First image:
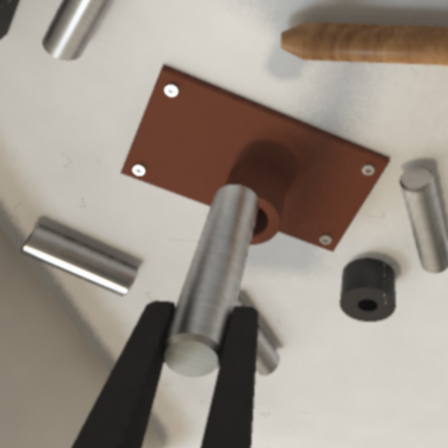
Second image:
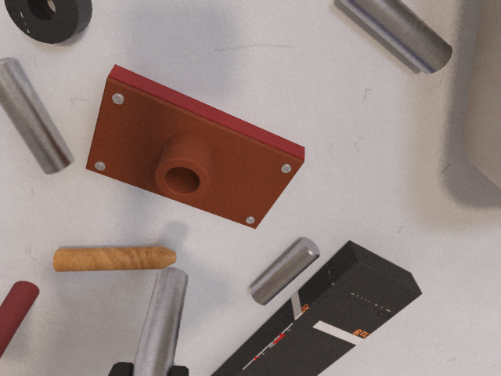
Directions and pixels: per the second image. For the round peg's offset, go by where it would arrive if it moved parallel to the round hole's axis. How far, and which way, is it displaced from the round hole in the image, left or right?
4.8 mm right
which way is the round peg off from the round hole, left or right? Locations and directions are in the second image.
right
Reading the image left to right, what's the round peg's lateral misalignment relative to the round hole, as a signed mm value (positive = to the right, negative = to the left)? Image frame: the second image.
+4.8 mm
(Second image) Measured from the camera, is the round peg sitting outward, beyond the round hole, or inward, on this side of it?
Outward
